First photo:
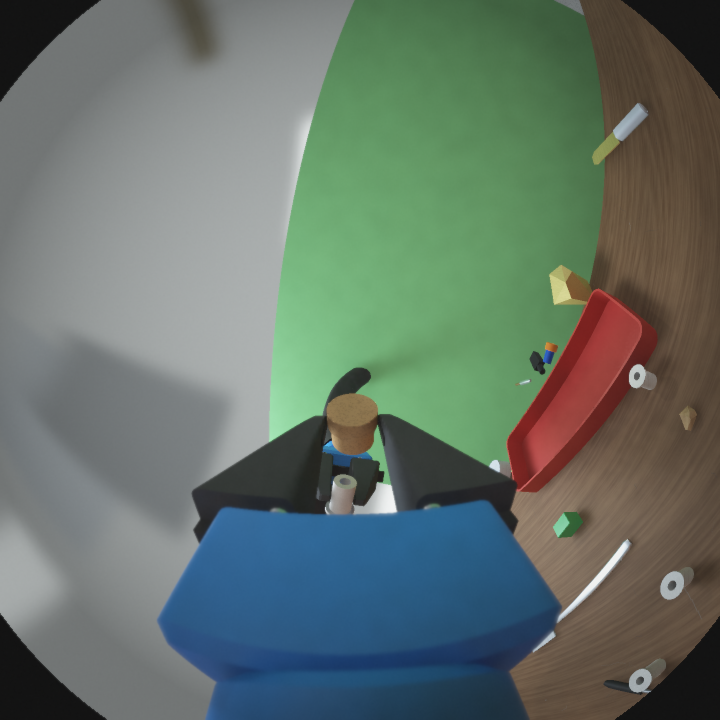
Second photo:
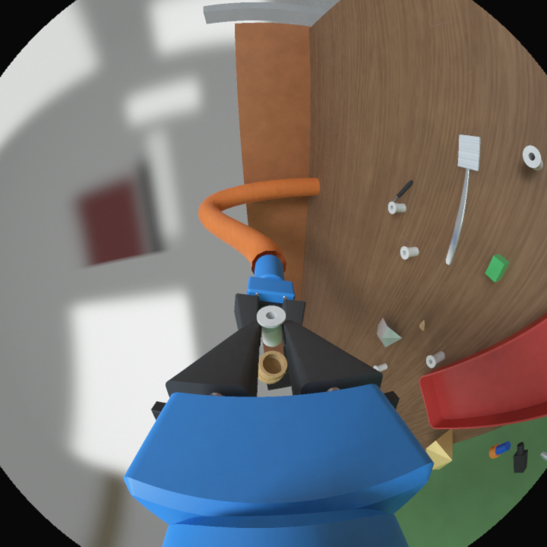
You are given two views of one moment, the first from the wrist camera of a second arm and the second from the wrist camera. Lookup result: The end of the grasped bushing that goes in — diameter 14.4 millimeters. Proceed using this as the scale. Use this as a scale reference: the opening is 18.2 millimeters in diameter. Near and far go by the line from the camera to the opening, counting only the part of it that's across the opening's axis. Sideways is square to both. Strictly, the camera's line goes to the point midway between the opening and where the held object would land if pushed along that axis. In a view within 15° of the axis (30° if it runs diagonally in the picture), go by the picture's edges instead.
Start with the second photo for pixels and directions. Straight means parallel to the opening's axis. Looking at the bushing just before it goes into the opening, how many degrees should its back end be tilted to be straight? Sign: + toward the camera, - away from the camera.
+11°
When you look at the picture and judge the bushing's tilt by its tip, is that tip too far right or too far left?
The tip is too far right.
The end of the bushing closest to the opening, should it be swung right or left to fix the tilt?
It should be swung left.
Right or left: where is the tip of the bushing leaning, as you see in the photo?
right
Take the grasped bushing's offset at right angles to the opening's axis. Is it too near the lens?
No
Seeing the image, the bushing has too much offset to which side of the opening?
The left
